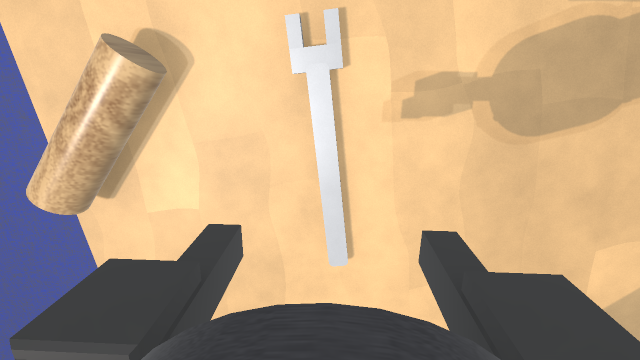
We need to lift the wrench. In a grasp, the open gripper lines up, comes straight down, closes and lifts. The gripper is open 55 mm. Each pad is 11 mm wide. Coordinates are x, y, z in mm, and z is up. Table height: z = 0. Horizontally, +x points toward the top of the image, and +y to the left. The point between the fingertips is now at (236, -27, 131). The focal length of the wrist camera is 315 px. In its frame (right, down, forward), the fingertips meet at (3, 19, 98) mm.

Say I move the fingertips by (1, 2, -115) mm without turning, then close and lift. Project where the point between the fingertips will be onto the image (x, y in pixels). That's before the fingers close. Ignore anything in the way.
(329, 154)

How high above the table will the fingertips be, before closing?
17 mm

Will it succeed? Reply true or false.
false
